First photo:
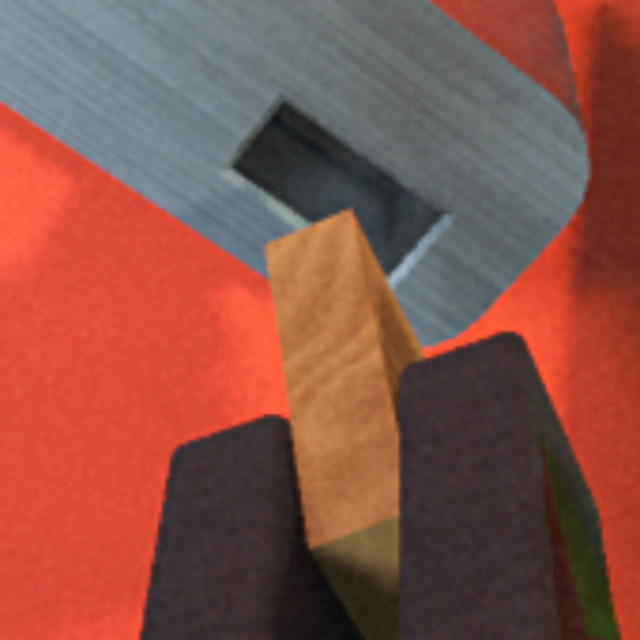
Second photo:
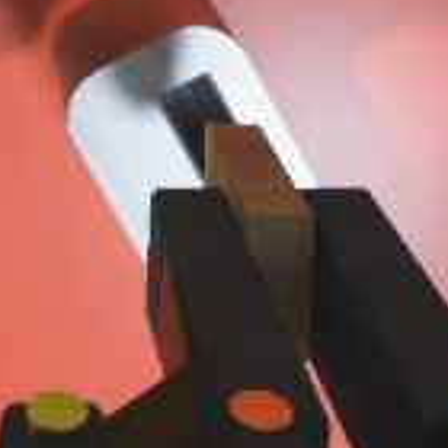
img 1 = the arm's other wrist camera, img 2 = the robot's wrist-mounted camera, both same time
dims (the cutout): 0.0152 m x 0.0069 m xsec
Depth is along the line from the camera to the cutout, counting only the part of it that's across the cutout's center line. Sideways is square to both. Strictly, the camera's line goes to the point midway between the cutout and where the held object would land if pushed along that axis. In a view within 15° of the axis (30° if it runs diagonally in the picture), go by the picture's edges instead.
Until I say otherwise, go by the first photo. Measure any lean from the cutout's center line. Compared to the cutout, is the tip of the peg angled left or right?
Left.
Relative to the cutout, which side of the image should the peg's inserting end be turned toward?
Right
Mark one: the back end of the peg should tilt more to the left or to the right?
left
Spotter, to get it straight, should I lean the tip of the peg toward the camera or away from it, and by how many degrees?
Away from the camera, 6°
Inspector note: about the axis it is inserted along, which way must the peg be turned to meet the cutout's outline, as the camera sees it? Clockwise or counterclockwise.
counterclockwise
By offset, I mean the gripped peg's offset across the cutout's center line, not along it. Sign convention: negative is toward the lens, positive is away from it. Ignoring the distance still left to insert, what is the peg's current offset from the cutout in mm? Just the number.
0.8
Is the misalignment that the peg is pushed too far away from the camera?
Yes
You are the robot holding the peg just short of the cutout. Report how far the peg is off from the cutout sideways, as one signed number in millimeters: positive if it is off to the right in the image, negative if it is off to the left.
+1.2 mm
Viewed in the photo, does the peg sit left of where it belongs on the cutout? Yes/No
No
